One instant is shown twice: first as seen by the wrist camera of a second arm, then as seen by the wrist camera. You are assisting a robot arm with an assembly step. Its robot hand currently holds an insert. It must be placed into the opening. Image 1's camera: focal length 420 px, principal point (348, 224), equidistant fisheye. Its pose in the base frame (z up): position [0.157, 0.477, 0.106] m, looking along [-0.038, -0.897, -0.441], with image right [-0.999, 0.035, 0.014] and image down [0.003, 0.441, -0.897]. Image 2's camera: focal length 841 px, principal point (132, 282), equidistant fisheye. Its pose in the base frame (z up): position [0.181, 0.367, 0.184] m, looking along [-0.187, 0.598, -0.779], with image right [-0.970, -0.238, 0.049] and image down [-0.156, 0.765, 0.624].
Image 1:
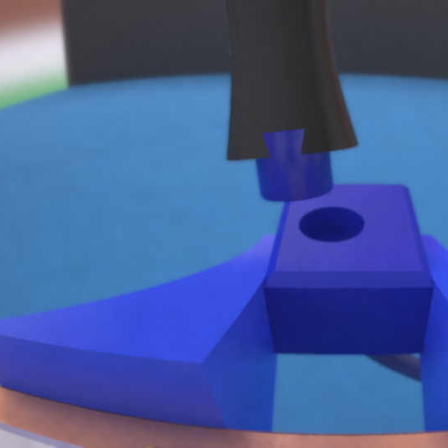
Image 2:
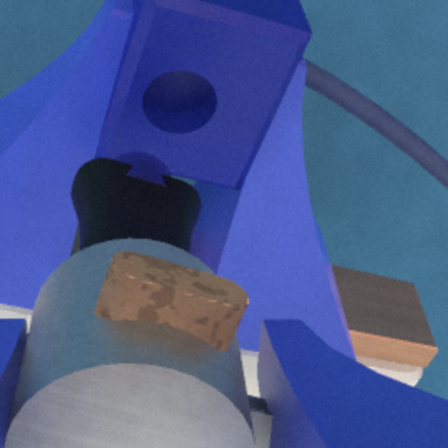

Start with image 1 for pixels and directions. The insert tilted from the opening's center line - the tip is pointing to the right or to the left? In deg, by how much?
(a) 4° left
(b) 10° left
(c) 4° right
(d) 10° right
c
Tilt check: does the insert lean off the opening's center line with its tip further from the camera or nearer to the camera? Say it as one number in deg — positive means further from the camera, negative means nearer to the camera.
-15
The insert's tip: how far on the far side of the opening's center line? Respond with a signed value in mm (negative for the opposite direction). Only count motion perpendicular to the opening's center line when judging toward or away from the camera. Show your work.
Image 1: tip at (297, 192), opening at (331, 223)
Image 2: tip at (136, 183), opening at (179, 102)
Let g be the gap along the axis, d the offset away from image 1's camera, and s the offset to the right in image 1
s ≈ -4.8 mm
In image 1 it looks 4.2 mm out along the axis: 0.84 g + 0.54 d + 0.02 s = 4.2
In image 2 it looks 10.5 mm out along the axis: 0.54 g - 0.8 d + 0.25 s = 10.5
Solving: g = 10.1 mm, d = -7.8 mm
=> -7.8
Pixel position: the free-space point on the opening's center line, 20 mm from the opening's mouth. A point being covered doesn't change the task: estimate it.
(329, 102)
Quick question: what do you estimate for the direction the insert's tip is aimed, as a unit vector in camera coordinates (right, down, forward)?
[0.09, 0.95, 0.31]
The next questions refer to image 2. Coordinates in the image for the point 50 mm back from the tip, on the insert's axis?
(131, 409)
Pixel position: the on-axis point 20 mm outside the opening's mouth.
(187, 189)
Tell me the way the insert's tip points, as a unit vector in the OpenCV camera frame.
[0.01, -0.49, 0.87]
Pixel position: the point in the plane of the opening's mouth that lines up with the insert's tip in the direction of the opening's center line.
(136, 141)
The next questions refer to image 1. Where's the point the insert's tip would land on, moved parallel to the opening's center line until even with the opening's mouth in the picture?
(301, 253)
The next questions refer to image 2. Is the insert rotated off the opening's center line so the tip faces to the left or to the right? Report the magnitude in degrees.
0°
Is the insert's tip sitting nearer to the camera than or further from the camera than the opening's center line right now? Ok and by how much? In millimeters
further, 6.4 mm
